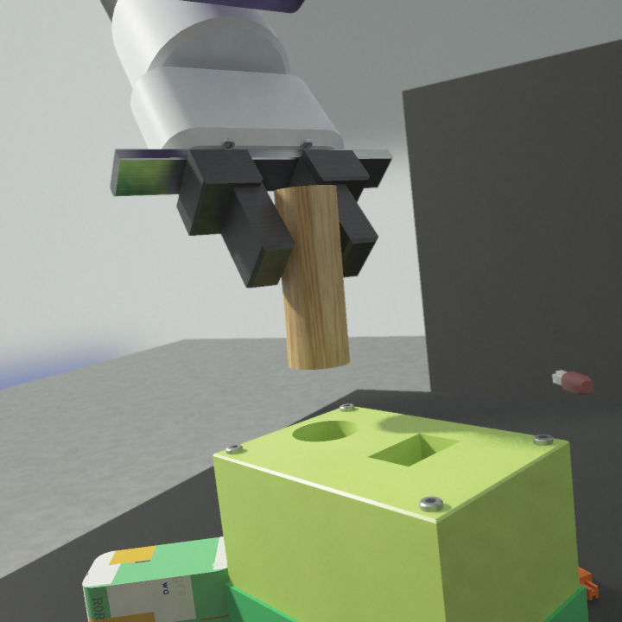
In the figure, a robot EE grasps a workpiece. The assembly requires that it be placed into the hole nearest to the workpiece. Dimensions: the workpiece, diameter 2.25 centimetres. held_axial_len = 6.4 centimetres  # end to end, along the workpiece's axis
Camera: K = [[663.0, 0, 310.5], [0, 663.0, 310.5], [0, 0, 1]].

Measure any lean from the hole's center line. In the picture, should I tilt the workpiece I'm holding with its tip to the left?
No
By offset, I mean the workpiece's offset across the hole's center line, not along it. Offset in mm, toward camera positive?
-7.6 mm
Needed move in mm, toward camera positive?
7.6 mm
